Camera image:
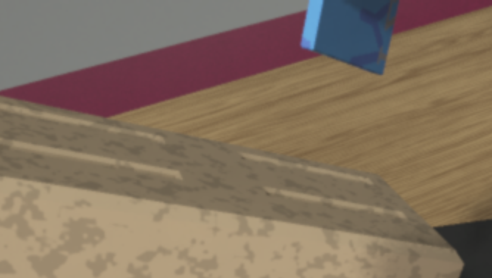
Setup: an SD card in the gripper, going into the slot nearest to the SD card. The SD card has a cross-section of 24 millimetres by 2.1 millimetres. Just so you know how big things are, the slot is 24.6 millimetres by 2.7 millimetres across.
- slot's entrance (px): [338, 203]
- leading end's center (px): [345, 62]
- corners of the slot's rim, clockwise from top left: [265, 188], [399, 212], [405, 218], [269, 194]
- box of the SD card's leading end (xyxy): [300, 47, 382, 75]
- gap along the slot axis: 22 mm
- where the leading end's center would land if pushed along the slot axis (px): [309, 192]

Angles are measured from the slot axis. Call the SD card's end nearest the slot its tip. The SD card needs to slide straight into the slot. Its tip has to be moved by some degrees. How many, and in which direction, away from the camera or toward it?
10 degrees, away from the camera.

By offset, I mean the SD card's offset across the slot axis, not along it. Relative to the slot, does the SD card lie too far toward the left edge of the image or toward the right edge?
It lies too far toward the left edge.

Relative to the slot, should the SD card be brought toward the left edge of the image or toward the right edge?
It should be brought toward the right edge.

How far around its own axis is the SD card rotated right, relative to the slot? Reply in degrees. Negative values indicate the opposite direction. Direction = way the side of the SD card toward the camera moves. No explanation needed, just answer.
+40
